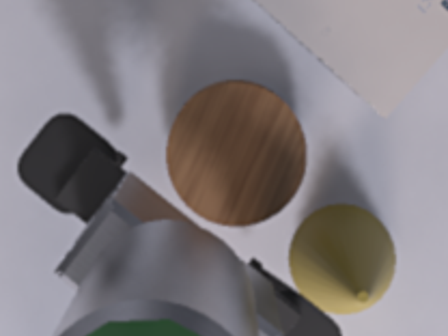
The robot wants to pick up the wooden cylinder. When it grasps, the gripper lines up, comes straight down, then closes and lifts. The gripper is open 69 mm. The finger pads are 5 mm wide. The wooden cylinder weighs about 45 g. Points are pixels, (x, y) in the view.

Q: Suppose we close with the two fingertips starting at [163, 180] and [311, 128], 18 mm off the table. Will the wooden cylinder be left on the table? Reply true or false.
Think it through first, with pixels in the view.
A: Way in: clear.
The fingers overlap it by 8 mm from their tips.
Width at the pads: 60 mm
Once gripped, the pads press on it head-on.
Weight: about 45 g
Center of mass: [235, 150], 2 mm horizontally from the middle of where it's gripped
The pads can hold that.
Answer: false
